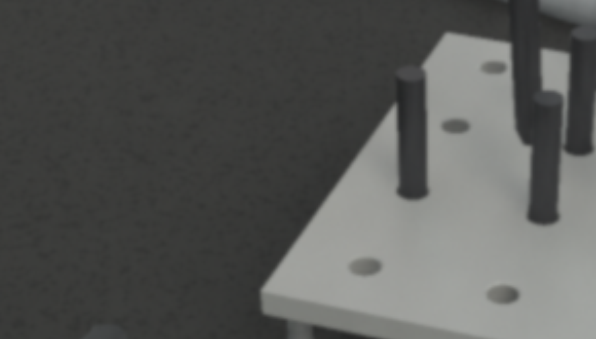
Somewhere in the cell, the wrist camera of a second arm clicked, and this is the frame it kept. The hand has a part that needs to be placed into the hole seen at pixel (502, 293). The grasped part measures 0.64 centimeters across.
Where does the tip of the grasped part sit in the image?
(530,142)

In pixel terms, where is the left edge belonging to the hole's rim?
(486,292)

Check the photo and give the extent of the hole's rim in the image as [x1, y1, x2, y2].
[486, 283, 519, 303]

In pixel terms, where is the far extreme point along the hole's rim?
(503,283)

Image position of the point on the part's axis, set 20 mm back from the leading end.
(526,59)

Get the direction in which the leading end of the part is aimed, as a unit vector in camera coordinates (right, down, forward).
[0.04, 0.75, 0.66]

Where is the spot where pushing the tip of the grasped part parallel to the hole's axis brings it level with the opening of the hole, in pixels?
(528,177)

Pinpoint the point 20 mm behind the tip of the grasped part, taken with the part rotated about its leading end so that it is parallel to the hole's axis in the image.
(533,59)

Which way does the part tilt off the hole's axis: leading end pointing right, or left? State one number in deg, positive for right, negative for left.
4

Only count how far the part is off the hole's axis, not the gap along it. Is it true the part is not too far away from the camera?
No

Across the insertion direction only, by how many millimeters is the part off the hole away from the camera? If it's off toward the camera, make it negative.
+44 mm

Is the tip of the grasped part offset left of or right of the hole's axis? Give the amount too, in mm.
5 mm right

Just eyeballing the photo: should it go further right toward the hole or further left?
It should go further left.
